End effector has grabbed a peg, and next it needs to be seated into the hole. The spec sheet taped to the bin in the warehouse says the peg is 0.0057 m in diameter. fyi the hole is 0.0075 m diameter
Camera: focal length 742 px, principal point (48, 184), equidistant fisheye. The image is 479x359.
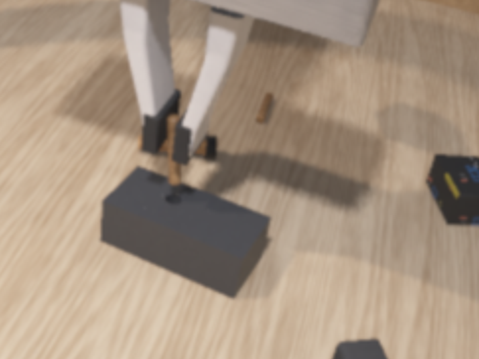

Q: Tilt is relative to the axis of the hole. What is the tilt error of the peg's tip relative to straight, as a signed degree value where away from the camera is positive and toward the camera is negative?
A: -6°

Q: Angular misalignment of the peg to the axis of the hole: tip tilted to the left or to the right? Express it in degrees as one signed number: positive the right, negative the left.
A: 6
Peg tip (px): (174, 182)
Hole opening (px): (173, 198)
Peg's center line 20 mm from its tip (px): (174, 142)
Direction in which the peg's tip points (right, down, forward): [0.09, 0.86, 0.50]
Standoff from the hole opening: 10 mm
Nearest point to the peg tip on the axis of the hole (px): (175, 181)
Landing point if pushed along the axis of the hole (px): (172, 199)
